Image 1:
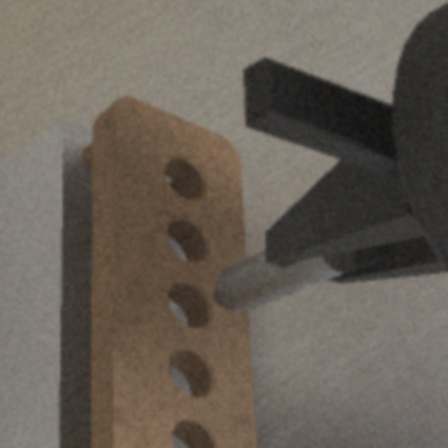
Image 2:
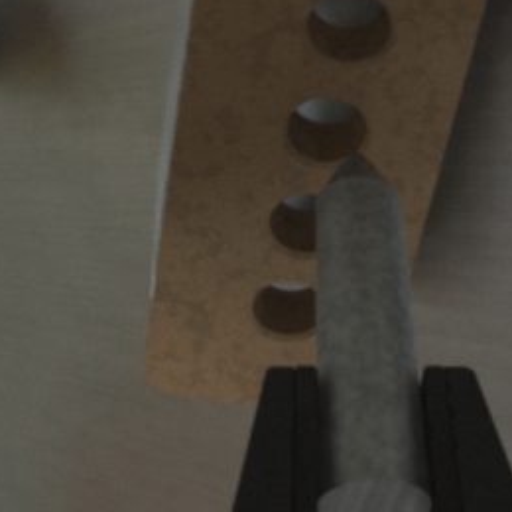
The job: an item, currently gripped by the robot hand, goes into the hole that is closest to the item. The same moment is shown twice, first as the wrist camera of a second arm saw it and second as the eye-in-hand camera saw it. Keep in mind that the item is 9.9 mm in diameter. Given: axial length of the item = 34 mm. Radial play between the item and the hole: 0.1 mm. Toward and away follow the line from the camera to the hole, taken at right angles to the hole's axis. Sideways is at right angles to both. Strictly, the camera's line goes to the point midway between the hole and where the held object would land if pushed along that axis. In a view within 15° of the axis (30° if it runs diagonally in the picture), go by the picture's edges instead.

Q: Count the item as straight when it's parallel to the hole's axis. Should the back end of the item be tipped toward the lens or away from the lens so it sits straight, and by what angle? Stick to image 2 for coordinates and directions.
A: Toward the lens, 10°

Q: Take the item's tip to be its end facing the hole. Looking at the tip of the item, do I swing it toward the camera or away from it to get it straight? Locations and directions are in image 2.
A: Away

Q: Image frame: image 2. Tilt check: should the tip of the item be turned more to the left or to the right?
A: right

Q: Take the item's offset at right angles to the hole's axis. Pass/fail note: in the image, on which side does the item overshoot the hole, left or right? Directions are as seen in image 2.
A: Right
